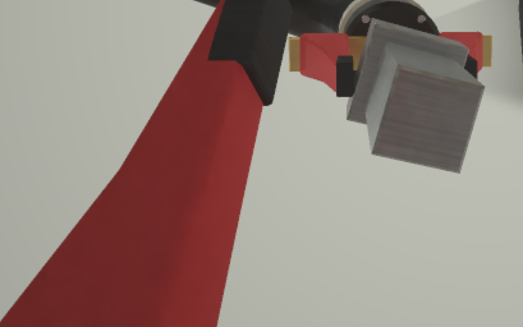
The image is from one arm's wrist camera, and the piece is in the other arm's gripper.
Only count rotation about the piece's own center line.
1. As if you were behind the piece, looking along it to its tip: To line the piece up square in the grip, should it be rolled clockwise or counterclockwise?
clockwise
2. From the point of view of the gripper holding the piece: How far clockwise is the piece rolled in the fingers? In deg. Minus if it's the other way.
-16
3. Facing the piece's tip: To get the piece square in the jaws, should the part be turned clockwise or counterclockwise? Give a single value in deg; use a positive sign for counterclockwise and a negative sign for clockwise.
16
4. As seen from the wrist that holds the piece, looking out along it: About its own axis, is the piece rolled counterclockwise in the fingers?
yes
